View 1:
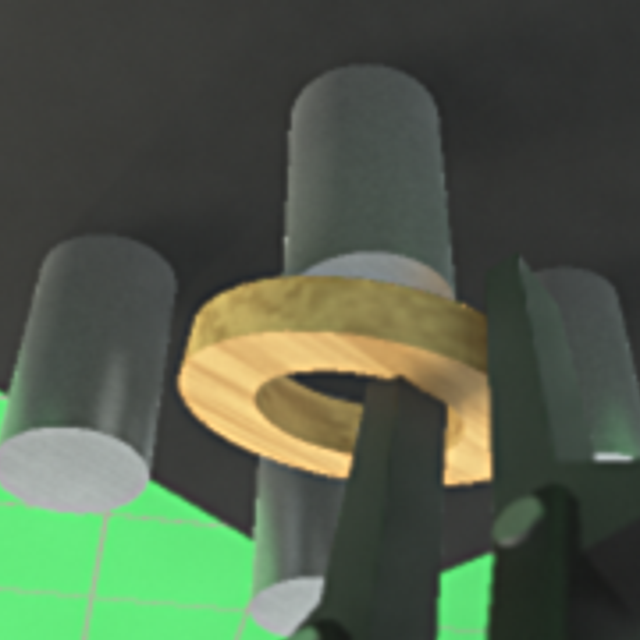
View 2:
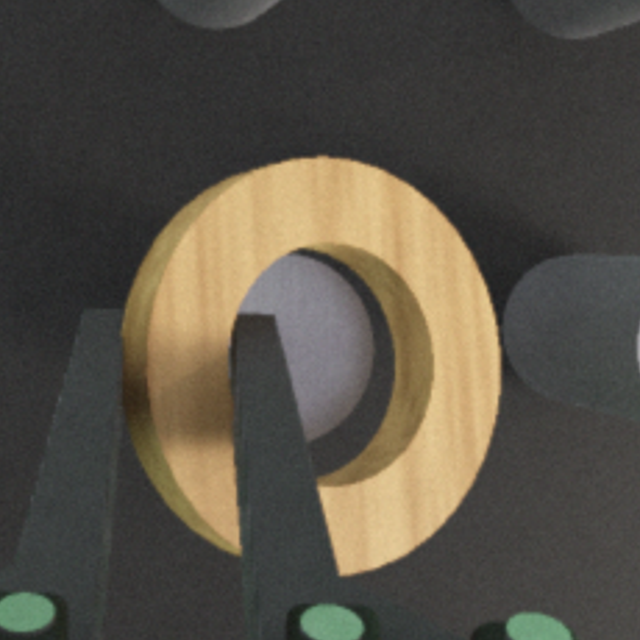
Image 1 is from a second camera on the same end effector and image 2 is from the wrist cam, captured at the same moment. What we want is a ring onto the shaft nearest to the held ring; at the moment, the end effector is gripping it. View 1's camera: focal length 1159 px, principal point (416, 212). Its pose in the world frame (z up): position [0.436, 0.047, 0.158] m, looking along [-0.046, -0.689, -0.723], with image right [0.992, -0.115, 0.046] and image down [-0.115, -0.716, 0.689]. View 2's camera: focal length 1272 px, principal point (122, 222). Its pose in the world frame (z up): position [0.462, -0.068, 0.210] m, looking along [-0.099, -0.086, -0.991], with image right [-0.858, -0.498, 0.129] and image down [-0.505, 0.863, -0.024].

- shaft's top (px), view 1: (369, 313)
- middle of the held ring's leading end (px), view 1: (368, 365)
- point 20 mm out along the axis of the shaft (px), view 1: (371, 426)
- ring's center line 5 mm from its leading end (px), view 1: (362, 398)
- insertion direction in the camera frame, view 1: [-0.05, -0.69, 0.72]
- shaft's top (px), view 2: (281, 349)
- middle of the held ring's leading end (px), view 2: (299, 362)
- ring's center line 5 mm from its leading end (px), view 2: (321, 363)
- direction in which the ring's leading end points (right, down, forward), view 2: [-0.40, 0.09, 0.91]
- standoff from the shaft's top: 10 mm
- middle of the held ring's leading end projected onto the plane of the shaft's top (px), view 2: (278, 356)
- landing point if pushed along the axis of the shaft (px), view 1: (367, 309)
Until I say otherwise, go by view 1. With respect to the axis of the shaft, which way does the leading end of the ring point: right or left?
right
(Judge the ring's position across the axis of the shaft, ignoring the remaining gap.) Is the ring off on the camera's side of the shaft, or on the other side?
the camera's side
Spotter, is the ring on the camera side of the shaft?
Yes
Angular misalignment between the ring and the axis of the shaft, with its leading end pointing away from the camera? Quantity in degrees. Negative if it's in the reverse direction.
-13
